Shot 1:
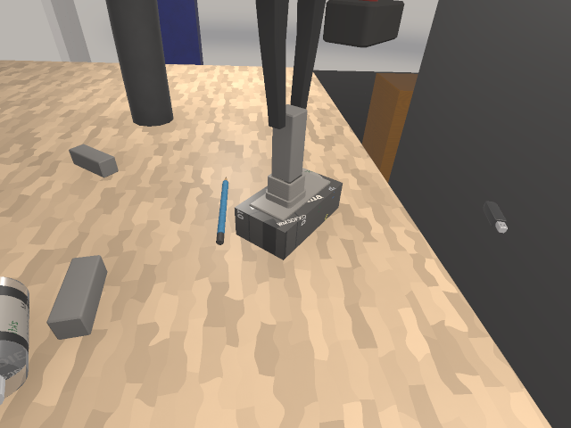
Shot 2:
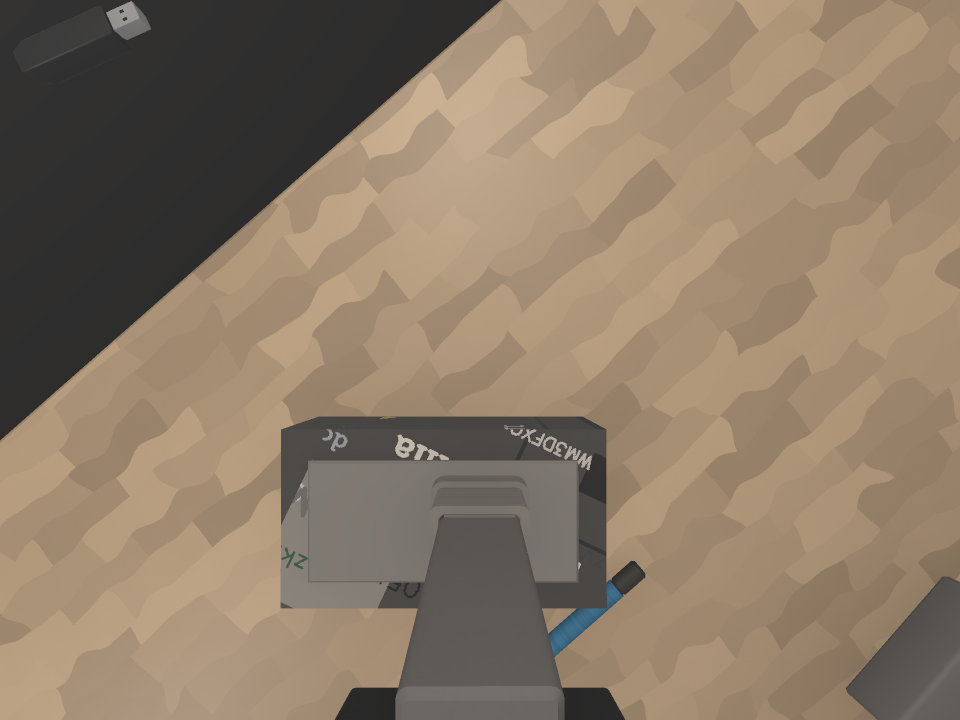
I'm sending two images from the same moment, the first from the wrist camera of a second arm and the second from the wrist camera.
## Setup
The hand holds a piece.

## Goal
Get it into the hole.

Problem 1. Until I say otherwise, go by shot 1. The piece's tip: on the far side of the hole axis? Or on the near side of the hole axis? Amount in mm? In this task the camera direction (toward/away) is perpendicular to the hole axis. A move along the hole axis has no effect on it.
0 mm
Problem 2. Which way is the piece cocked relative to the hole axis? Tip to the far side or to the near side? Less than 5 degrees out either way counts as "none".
none
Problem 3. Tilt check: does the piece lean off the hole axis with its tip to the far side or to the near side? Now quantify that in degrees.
0 degrees
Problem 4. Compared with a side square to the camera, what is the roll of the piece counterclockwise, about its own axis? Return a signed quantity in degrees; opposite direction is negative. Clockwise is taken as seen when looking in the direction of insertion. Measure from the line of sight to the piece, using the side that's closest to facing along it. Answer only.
-34
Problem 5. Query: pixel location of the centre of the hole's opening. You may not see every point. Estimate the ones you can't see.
x=286, y=175
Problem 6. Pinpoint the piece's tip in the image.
x=286, y=175
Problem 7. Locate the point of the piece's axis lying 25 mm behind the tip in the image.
x=288, y=152
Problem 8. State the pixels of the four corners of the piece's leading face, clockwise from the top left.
x=272, y=175, x=284, y=168, x=301, y=174, x=289, y=182
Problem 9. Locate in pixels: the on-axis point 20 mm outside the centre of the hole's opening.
x=287, y=157
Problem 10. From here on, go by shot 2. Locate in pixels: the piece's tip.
x=479, y=556
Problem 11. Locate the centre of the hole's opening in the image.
x=479, y=555
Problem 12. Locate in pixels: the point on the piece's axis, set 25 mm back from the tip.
x=479, y=605
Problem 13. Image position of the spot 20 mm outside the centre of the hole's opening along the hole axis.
x=479, y=592
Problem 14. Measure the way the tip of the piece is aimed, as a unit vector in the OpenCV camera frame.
[0.00, 0.00, 1.00]
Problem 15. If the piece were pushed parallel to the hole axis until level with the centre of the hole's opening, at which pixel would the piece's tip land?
x=479, y=556
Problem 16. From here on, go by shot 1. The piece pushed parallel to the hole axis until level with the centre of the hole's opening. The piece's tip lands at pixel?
x=286, y=175
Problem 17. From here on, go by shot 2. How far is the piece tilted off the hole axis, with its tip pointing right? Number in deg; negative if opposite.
0
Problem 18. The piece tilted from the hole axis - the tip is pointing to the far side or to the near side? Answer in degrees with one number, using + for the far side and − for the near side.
0
